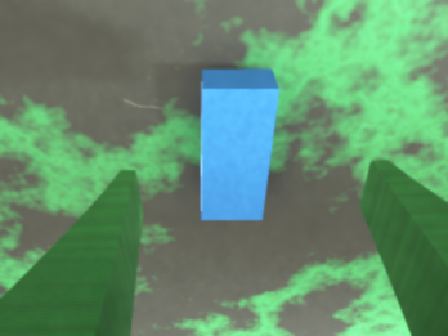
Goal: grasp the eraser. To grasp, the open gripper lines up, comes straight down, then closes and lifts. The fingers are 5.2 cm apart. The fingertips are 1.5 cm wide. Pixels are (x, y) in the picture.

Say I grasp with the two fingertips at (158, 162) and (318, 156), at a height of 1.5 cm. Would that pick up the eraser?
No.
